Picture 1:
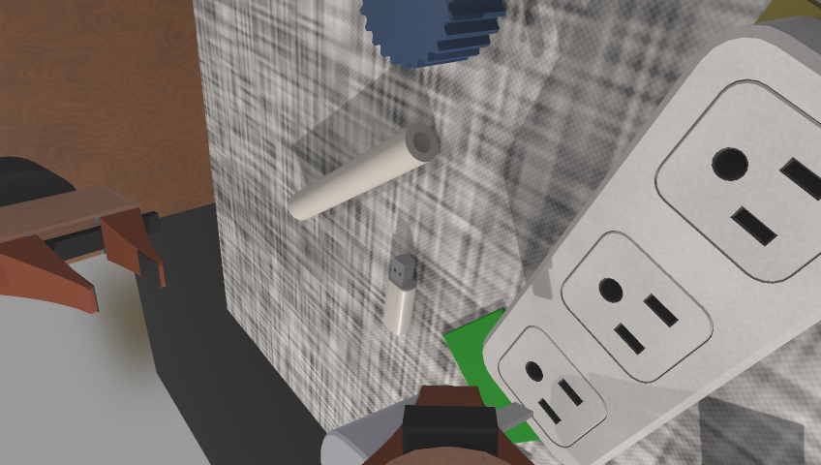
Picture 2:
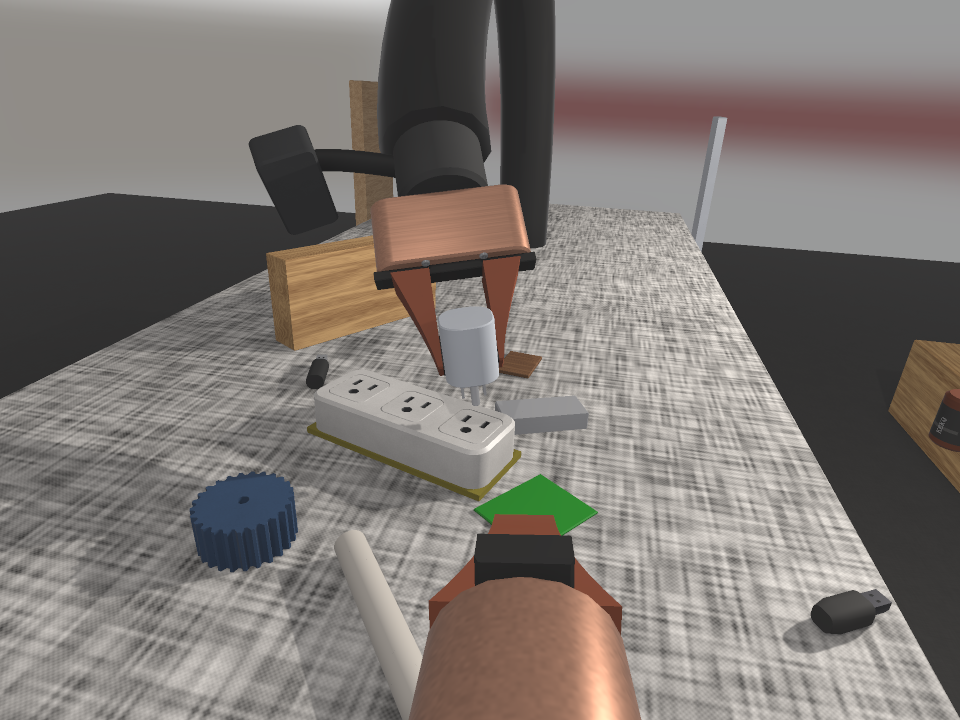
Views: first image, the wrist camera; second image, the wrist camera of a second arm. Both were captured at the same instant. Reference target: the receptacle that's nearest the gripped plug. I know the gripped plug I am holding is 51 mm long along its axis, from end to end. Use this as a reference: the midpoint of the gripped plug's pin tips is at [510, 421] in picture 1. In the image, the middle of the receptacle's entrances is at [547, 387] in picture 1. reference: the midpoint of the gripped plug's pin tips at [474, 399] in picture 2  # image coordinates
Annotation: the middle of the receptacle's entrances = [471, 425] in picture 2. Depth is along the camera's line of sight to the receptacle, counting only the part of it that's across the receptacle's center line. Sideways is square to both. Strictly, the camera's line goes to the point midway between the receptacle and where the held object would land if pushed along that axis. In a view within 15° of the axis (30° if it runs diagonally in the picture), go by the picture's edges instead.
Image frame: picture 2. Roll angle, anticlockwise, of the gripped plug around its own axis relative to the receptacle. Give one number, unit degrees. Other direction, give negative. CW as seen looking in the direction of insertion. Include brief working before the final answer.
Across its tip, its midline runs from [462, 400] to [487, 397]
Matched to the receptacle, that would run from [464, 396] to [485, 401]
So it's rolled about 37° anticlockwise
So: 37
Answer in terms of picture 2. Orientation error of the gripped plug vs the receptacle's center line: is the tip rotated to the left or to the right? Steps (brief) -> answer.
Tip at [474, 399]
50 mm back along its center line: [465, 319]
If it were straight, that would be at [478, 317]
The difference has a component of 12.2 px to the left
At about 1.86 px/mm, that's 12.2 / 1.86 = 6.6 mm
Its tail end leans asin(6.6 / 50) = 8° that way, so its tip points to the right
So: right
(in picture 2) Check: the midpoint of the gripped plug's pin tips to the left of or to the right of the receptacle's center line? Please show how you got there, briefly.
Tip at [474, 399], receptacle at [471, 425]
Gap along the axis ≈ 17.2 mm
Pushed straight in, it lands at [473, 425]
Its miss has a component of 2.9 px to the right
Scale that way ≈ 1.71 px/mm
Offset = 2.9 / 1.71 = 1.7 mm
So: right
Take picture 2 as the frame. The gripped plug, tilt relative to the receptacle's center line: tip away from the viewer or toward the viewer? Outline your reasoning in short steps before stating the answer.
If it were straight, the gripped plug would be seen about 61° from end-on
It's seen about 59° from end-on
Its tail end leans 61 - 59 = 2° toward the viewer, so its tip points away from the viewer
So: away
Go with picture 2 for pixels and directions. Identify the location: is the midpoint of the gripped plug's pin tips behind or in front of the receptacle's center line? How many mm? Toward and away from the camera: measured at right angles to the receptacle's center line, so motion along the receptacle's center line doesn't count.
0.5 mm behind
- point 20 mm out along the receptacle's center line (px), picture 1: [502, 420]
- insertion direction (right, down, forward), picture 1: [0.76, -0.29, 0.58]
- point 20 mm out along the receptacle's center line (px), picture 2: [472, 395]
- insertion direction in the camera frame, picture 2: [-0.04, 0.91, 0.41]
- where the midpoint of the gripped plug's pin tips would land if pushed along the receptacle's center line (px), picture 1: [548, 392]
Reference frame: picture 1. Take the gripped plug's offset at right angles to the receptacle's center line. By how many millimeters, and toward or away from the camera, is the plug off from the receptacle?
1.1 mm away from the camera.
